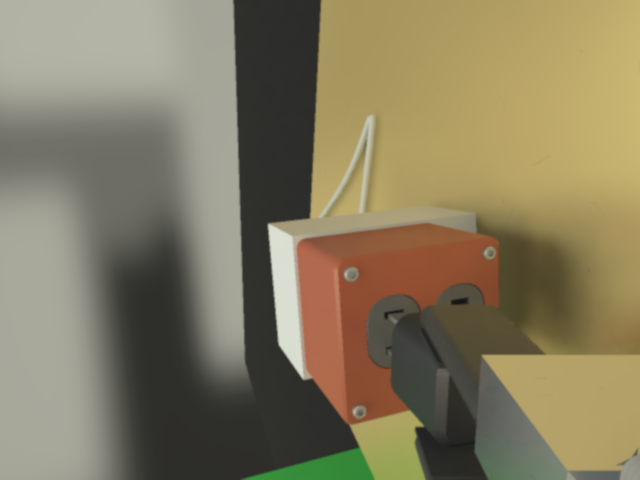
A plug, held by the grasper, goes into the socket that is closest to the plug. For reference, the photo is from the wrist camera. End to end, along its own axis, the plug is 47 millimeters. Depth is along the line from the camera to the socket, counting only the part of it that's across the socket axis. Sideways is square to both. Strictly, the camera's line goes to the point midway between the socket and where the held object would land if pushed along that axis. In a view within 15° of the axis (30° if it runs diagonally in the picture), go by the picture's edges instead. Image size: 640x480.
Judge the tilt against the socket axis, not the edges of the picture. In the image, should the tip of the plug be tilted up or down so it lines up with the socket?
down
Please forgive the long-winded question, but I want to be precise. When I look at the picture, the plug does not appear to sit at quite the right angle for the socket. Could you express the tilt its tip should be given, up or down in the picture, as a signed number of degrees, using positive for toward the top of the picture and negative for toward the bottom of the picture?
-3°
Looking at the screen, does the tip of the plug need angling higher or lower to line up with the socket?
Lower
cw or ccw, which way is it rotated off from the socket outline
cw
